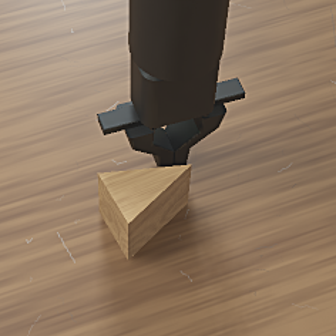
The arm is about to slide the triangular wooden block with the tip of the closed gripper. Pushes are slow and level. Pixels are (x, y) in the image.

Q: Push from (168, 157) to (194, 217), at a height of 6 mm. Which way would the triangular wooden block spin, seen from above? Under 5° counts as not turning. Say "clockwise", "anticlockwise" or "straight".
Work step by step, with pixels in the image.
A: In the image, it goes mostly down.
The center of mass is at (139, 206). Projected to the push's height, it's at (138, 220).
The push's line passes right of the center of mass.
Pushing down, right of the center of mass, turns it clockwise.
Answer: clockwise
